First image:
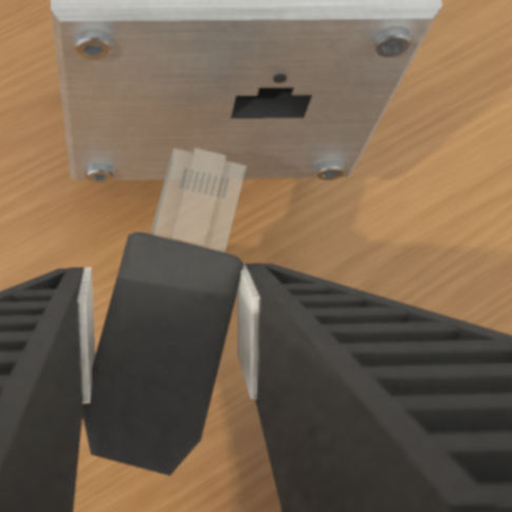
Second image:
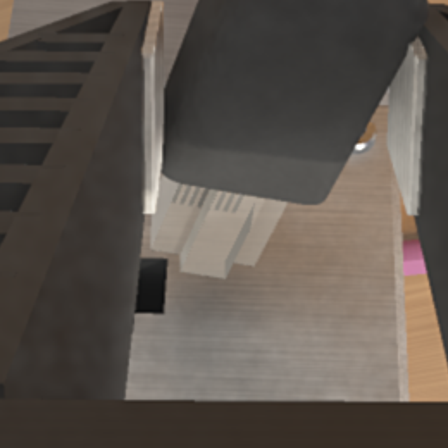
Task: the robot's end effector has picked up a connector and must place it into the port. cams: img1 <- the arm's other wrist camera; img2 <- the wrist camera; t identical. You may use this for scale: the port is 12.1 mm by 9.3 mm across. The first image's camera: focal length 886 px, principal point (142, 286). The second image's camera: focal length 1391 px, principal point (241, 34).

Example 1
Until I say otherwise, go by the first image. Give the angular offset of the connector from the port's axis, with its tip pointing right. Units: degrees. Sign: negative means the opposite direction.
17

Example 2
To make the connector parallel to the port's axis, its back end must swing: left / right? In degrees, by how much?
right, 17°

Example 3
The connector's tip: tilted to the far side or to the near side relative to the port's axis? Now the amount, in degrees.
near side, 5°

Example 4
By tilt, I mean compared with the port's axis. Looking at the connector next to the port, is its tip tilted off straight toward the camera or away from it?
Its tip is tilted off toward the camera.

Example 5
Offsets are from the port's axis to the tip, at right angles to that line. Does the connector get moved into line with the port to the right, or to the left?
right

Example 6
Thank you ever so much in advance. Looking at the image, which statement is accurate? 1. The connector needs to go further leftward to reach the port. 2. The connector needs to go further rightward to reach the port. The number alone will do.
2

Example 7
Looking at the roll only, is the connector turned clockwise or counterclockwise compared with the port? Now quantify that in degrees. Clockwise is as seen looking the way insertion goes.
counterclockwise, 2°
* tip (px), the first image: (209, 163)
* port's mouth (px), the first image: (270, 107)
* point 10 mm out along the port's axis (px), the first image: (275, 163)
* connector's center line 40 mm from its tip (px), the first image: (145, 410)
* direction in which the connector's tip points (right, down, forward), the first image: [0.25, -0.95, 0.20]
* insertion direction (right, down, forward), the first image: [-0.03, -0.94, 0.33]
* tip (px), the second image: (202, 234)
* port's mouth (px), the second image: (113, 284)
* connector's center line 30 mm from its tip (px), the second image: (287, 53)
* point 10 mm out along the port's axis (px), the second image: (107, 241)
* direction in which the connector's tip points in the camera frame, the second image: [-0.29, 0.67, 0.68]
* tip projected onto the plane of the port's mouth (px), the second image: (203, 271)
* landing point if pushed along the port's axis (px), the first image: (206, 113)

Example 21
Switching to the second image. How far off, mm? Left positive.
-10.3 mm

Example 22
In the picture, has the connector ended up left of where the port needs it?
No
